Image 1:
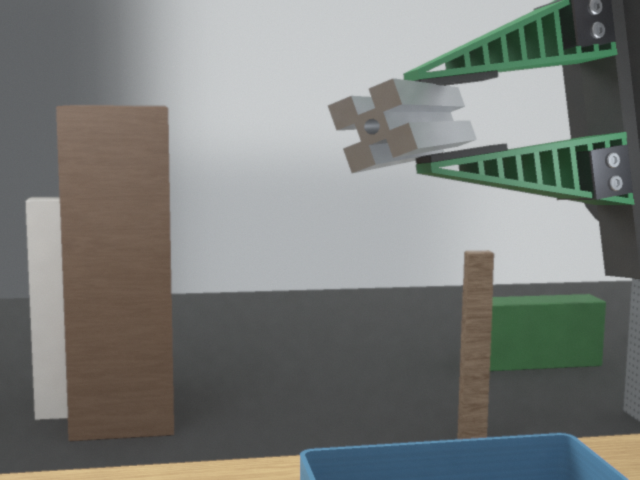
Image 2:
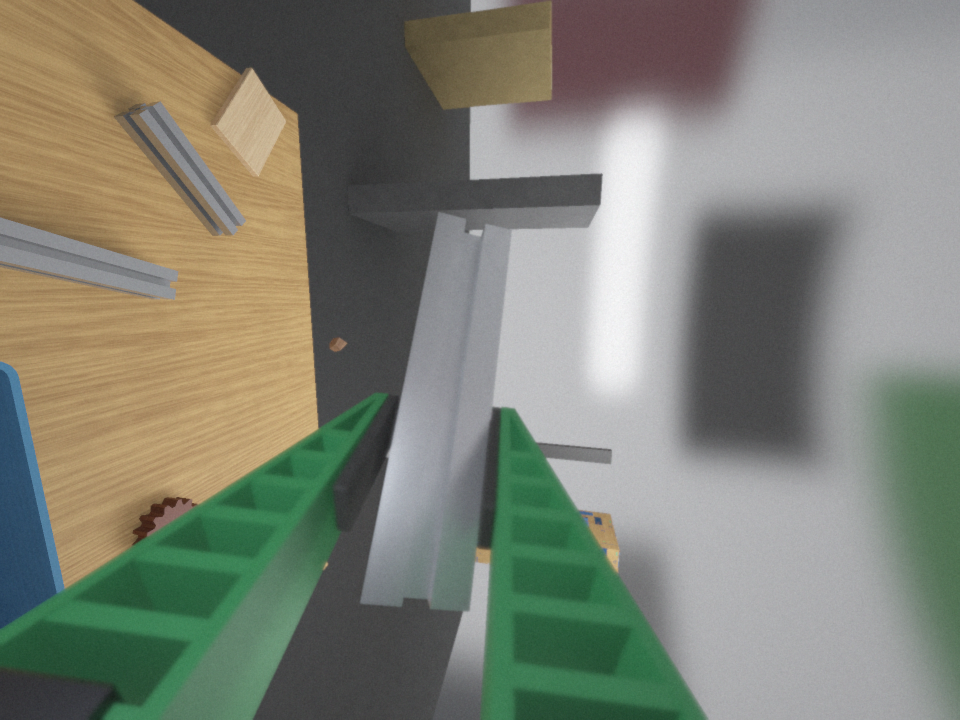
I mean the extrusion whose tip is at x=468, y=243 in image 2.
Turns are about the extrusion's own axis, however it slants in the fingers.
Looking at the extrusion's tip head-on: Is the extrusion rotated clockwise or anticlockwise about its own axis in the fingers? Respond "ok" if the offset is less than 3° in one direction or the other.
Anticlockwise
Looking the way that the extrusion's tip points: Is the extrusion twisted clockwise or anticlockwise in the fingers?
Clockwise
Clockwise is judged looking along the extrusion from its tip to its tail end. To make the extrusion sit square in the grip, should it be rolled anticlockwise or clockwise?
Clockwise
